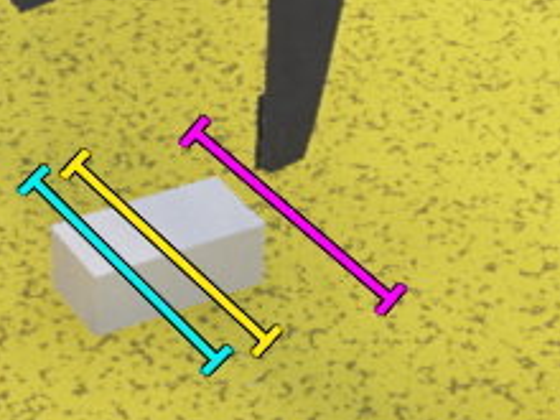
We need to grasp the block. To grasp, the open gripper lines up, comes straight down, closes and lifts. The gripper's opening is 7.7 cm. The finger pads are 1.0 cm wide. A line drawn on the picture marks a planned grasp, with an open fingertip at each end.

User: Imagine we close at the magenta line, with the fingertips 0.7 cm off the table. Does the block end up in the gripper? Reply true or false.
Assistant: false
